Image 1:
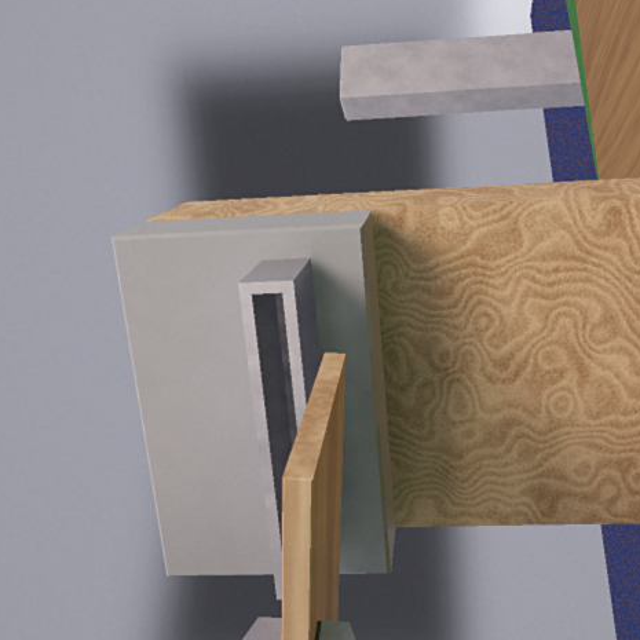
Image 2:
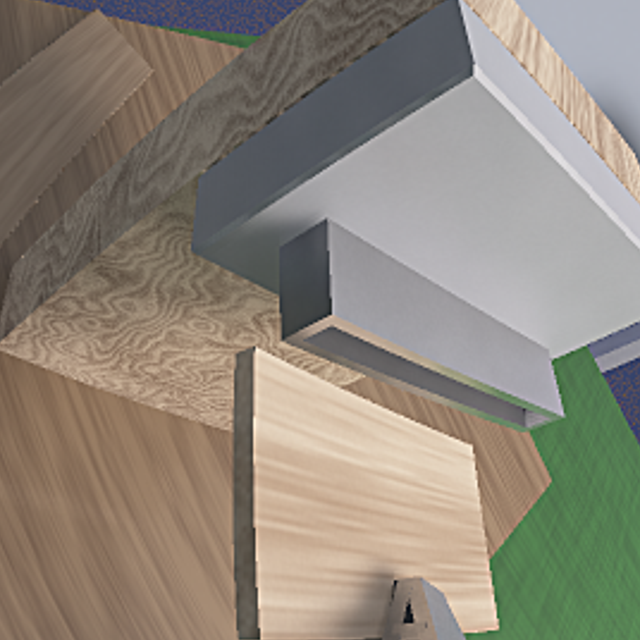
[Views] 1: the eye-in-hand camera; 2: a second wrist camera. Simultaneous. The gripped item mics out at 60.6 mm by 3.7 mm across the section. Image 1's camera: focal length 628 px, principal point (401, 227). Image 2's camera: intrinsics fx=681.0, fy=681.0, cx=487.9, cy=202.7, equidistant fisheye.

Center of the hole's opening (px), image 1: (284, 449)
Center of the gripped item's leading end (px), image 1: (331, 502)
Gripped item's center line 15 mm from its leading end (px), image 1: (319, 561)
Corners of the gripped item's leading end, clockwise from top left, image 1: (325, 352), (345, 353), (337, 637), (319, 636)
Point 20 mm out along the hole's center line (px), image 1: (254, 519)
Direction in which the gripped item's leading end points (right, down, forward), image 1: [0.02, -0.21, 0.98]
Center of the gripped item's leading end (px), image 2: (376, 410)
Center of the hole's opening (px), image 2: (450, 389)
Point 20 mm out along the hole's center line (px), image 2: (469, 502)
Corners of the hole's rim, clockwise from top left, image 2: (302, 340), (331, 325), (550, 418), (526, 427)
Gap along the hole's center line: 3.1 mm
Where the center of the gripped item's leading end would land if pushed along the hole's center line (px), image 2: (374, 392)
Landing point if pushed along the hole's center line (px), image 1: (334, 492)
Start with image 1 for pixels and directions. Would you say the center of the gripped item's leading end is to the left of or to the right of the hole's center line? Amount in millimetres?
Right, 11.7 mm
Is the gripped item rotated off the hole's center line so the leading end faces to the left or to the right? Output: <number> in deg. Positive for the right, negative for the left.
-2
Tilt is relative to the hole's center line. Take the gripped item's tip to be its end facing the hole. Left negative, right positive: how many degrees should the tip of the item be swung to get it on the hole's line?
2°
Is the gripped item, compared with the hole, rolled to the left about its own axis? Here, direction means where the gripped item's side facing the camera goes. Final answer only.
No
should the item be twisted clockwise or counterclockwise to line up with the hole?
counterclockwise
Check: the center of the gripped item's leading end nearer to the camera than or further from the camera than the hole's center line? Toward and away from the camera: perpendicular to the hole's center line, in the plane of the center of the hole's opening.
Further
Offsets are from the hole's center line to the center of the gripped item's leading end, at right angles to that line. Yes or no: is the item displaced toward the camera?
No
